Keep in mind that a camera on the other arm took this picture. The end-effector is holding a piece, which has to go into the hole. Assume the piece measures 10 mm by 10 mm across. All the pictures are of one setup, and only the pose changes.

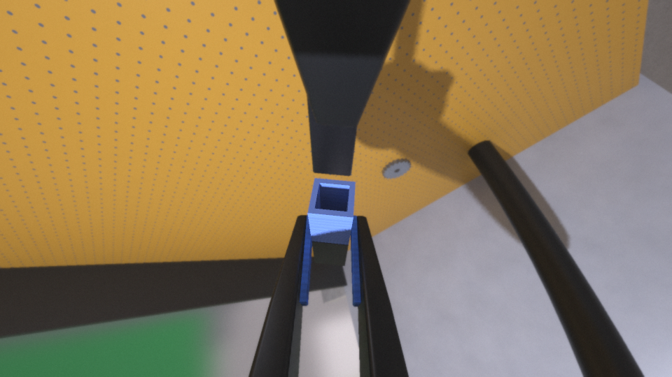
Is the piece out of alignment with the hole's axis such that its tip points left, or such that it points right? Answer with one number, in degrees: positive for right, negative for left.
0

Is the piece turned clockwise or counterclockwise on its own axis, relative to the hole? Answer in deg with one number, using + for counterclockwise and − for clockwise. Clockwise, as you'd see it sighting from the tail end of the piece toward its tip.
0

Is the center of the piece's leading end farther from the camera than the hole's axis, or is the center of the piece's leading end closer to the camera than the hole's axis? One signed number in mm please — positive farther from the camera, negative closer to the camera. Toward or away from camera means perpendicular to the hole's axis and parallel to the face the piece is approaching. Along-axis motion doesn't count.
0.0

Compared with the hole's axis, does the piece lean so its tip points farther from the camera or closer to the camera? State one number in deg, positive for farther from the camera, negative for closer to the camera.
0

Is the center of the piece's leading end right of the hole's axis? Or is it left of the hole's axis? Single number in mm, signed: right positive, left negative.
0.0

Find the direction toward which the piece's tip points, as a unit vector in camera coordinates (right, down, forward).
[-0.03, 0.60, 0.80]

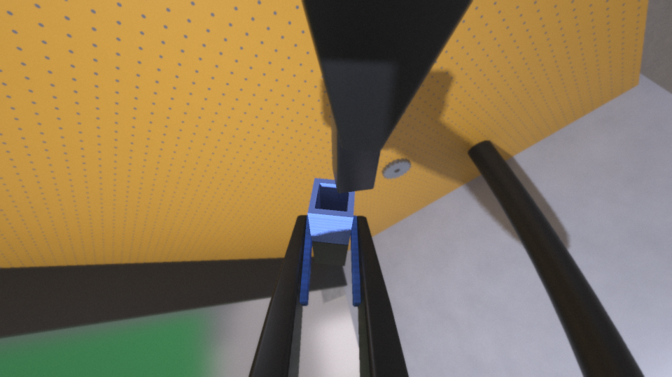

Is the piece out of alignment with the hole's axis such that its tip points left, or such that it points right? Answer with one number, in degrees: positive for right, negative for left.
+2

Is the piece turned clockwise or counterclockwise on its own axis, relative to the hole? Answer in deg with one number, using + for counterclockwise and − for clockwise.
+15

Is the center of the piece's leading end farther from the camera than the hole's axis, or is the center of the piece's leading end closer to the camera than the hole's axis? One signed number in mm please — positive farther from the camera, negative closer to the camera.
-1.9

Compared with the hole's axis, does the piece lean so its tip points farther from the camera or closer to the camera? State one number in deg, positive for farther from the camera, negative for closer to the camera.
-2

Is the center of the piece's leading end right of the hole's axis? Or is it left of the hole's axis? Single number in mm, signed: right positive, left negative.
+5.4

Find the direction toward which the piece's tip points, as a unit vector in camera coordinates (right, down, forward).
[0.01, 0.63, 0.77]

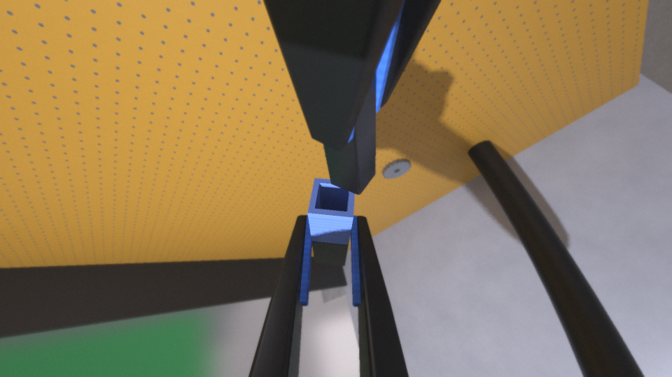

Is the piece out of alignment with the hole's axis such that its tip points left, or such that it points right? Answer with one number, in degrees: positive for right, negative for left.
+9

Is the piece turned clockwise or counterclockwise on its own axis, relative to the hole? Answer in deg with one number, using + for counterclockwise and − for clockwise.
-28

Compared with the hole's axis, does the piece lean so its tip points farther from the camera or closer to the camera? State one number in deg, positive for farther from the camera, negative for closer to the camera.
-5

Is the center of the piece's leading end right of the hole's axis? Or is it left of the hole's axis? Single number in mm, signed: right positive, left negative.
+5.9

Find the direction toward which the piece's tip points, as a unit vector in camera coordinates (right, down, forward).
[0.12, 0.67, 0.73]

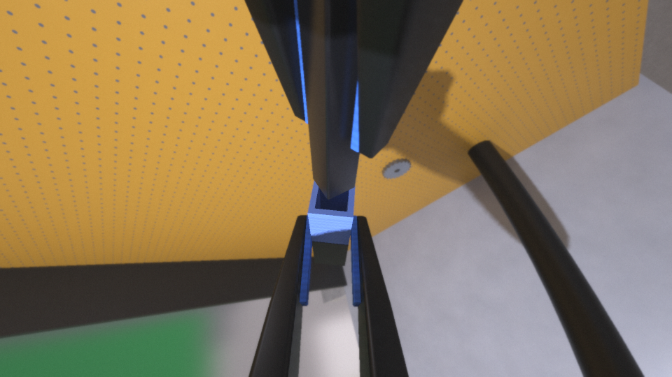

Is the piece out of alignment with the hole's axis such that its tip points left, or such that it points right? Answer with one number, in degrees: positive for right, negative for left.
0

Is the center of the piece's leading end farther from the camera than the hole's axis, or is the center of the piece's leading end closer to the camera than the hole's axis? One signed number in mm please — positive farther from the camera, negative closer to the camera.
+1.7

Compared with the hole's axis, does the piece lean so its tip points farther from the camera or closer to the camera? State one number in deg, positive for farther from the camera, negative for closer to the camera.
0

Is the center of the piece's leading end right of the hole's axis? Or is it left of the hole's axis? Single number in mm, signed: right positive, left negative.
+0.2

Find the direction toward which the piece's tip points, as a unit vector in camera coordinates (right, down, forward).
[-0.02, 0.60, 0.80]

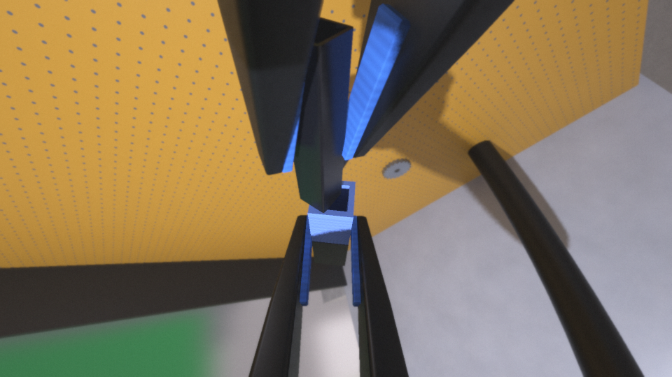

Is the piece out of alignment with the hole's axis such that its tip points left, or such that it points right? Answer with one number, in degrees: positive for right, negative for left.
0

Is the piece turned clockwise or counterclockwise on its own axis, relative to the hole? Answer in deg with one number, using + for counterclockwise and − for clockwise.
-29

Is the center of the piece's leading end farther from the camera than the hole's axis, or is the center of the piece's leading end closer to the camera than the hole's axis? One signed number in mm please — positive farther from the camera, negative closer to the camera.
+0.2

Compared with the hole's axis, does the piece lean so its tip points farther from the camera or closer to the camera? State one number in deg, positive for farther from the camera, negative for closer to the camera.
0

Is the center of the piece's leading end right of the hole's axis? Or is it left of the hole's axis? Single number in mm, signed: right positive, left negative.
-4.0

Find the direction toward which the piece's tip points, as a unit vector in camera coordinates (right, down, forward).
[-0.03, 0.60, 0.80]

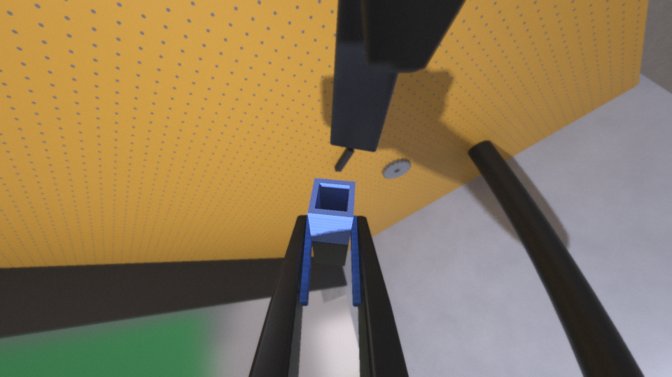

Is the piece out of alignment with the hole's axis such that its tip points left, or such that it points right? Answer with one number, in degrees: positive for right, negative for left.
-2

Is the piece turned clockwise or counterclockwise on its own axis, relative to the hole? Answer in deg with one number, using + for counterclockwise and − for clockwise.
-4

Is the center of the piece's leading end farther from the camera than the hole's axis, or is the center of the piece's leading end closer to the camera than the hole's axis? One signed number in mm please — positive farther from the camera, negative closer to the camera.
-2.3

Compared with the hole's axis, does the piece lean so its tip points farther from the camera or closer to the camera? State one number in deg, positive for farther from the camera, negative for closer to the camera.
+1

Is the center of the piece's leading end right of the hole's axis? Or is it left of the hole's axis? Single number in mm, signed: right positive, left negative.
+4.8

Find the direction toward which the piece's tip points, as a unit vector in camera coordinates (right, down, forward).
[-0.06, 0.58, 0.81]

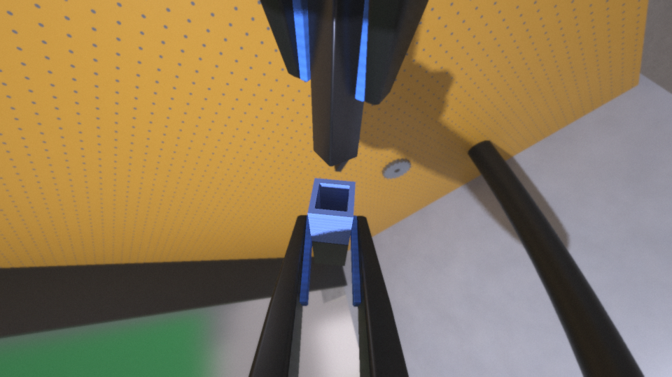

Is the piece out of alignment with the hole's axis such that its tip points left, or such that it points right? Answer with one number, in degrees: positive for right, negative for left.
0

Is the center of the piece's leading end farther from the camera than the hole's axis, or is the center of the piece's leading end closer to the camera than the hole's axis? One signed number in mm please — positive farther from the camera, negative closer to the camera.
+7.2

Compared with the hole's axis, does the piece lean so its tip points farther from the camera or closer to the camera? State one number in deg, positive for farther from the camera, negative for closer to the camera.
-8

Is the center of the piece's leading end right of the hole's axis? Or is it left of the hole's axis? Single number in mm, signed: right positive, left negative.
+0.3

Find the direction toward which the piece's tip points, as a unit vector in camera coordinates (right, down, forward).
[-0.04, 0.71, 0.70]

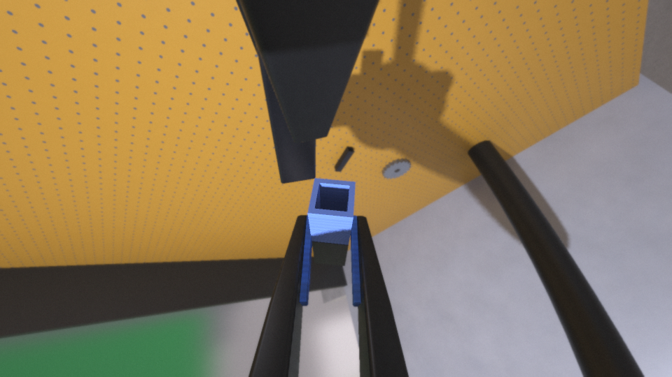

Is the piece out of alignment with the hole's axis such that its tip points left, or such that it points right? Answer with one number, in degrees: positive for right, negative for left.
-3

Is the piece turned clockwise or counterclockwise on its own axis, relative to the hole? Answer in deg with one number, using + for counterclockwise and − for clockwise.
+21

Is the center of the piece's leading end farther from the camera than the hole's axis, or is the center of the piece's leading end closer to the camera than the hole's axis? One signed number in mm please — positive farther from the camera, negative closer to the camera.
+4.0

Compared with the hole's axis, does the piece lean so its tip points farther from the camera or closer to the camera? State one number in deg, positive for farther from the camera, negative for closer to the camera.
0

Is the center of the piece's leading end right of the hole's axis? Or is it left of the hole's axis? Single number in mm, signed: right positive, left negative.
-10.8

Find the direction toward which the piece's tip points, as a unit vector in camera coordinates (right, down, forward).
[-0.08, 0.60, 0.79]
